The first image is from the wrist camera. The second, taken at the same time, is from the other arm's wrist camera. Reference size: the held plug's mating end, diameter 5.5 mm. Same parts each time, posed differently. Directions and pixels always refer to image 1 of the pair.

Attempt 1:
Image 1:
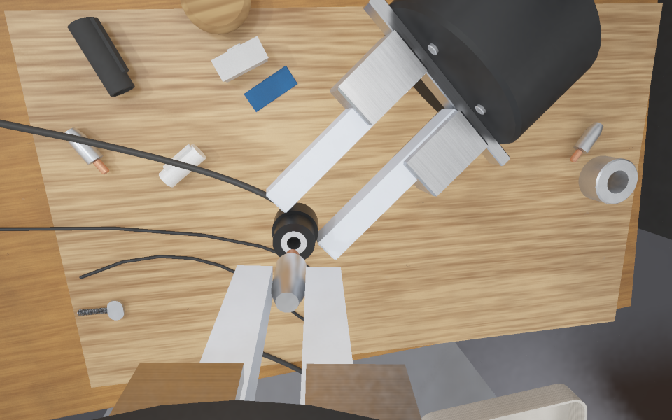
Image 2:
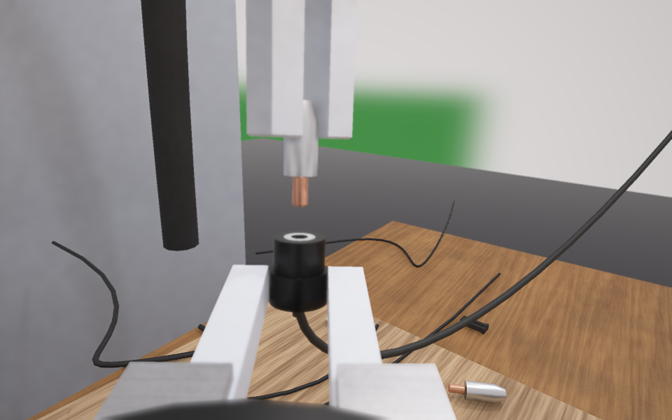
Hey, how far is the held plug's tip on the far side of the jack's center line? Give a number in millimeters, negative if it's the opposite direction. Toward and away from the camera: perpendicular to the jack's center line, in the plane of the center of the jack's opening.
0
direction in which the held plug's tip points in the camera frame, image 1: [-0.05, -0.34, 0.94]

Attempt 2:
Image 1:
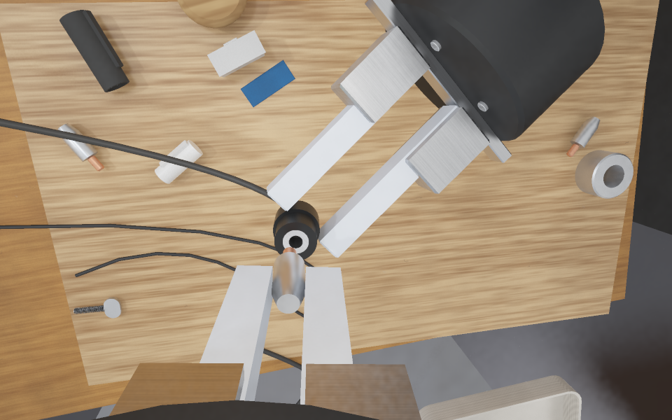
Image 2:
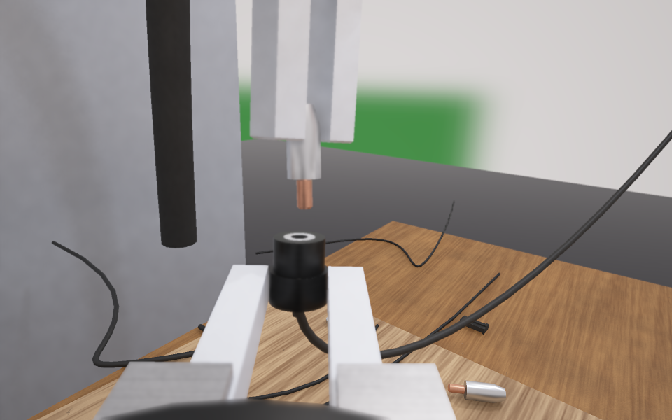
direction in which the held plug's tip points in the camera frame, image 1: [-0.09, -0.38, 0.92]

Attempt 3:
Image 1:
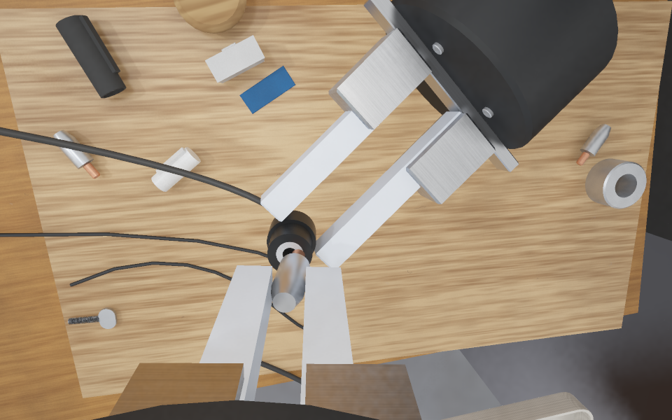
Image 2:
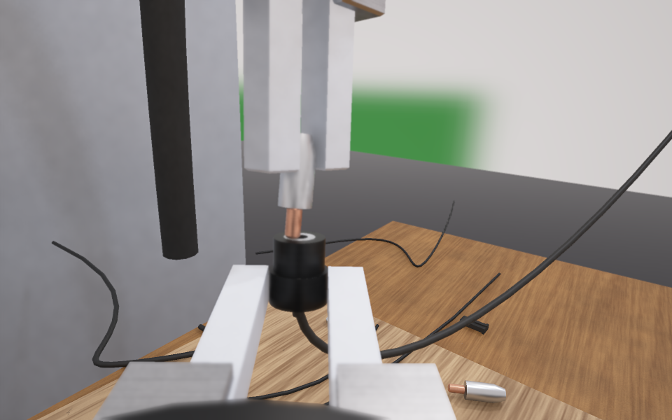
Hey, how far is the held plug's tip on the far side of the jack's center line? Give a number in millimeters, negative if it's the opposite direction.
-1
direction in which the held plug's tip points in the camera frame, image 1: [0.04, -0.34, 0.94]

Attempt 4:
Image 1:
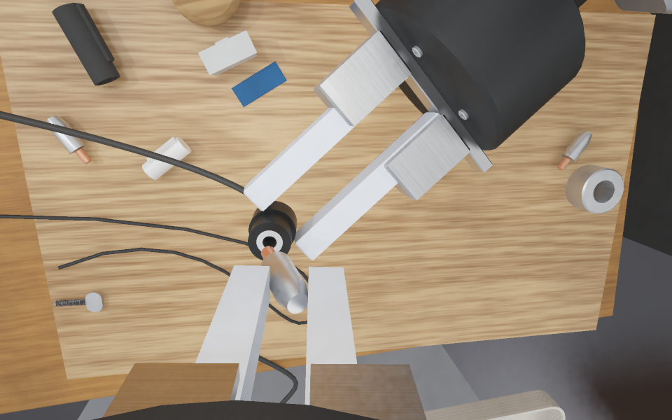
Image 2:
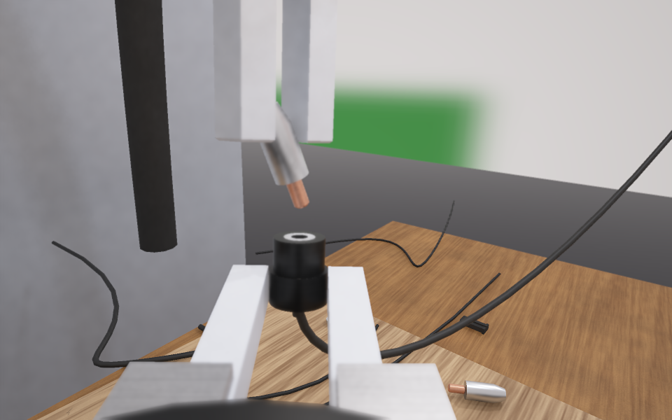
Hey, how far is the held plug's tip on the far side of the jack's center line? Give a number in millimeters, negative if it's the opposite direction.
-1
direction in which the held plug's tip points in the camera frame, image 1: [-0.42, -0.41, 0.81]

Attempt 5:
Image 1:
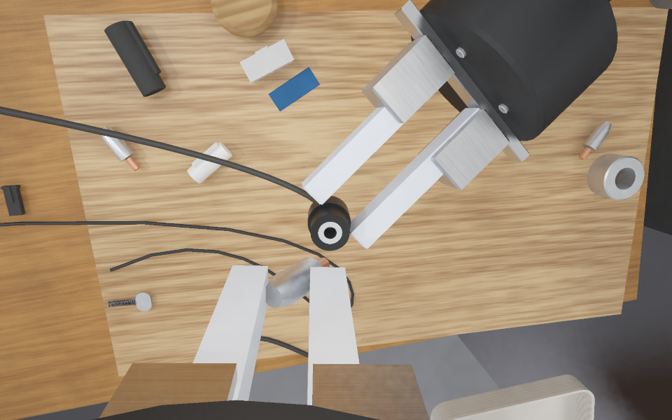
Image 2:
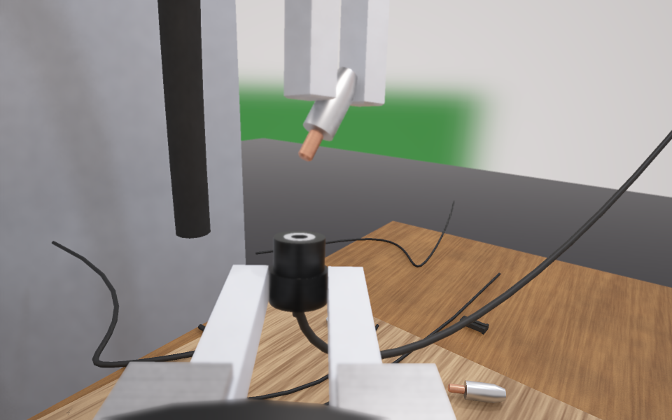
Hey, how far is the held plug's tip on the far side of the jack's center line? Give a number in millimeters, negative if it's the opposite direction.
1
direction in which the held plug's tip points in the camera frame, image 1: [0.46, -0.19, 0.87]
